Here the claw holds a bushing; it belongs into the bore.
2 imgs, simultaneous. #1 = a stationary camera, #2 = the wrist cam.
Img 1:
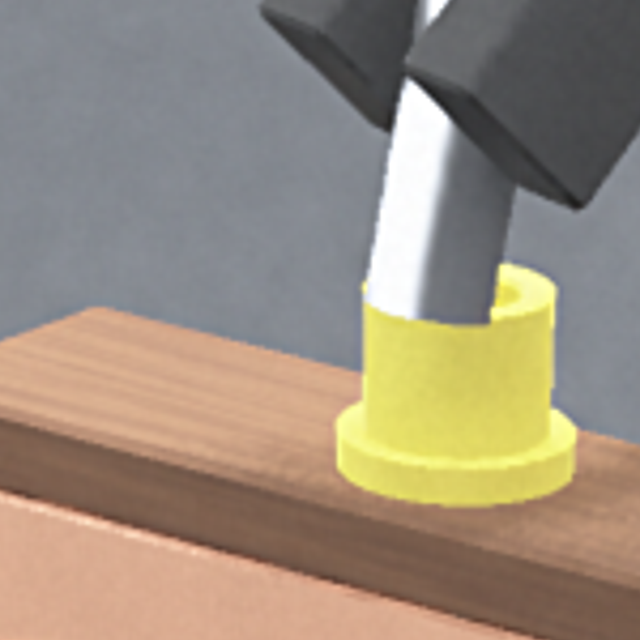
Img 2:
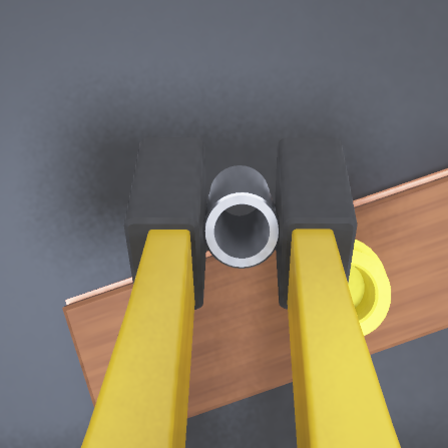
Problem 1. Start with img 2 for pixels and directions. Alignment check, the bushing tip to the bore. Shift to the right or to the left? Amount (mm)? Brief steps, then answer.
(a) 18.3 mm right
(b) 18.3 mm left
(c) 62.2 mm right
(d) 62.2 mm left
Tip at (239, 194), bore at (347, 294)
Gap along the axis ≈ 5.9 mm
Pushed straight in, it lands at (239, 195)
Its miss has a component of 107.2 px to the left
Scale that way ≈ 5.87 px/mm
Offset = 107.2 / 5.87 = 18.3 mm
Answer: a
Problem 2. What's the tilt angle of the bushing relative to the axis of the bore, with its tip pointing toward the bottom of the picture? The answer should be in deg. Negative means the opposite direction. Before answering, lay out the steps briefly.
Tip at (239, 194)
20 mm back along its center line: (241, 221)
If it were straight, that would be at (239, 190)
The difference has a component of 30.7 px toward the bottom of the picture
At about 7.59 px/mm, that's 30.7 / 7.59 = 4.0 mm
Its tail end leans asin(4.0 / 20) = 12° that way, so its tip points toward the top of the picture
Answer: -12
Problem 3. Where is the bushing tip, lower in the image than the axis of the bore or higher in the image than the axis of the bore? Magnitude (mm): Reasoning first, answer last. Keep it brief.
Tip at (239, 194), bore at (347, 294)
Gap along the axis ≈ 5.9 mm
Pushed straight in, it lands at (239, 195)
Its miss has a component of 98.5 px toward the top of the picture
Scale that way ≈ 5.9 px/mm
Offset = 98.5 / 5.9 = 16.7 mm
Answer: 16.7 mm higher
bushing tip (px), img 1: (428, 310)
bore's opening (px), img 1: (460, 289)
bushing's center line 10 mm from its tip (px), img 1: (452, 179)
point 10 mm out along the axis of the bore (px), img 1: (463, 166)
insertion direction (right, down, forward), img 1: [-0.06, 0.90, 0.44]
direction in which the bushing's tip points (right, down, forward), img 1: [-0.20, 0.93, 0.30]
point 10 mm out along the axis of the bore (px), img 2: (357, 302)
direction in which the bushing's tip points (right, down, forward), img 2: [-0.04, -0.15, 0.99]
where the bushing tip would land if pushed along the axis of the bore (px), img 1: (426, 386)
